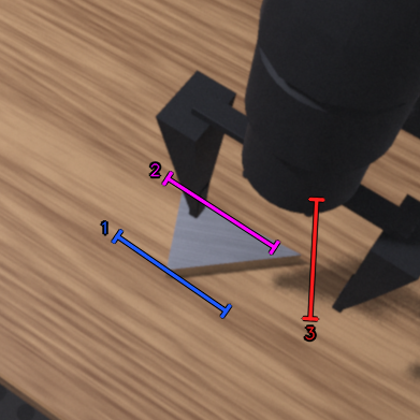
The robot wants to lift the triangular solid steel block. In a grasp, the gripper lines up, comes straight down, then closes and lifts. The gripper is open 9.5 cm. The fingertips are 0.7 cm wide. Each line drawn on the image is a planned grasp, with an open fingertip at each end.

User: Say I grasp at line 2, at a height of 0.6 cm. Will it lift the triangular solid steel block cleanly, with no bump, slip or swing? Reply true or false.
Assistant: false
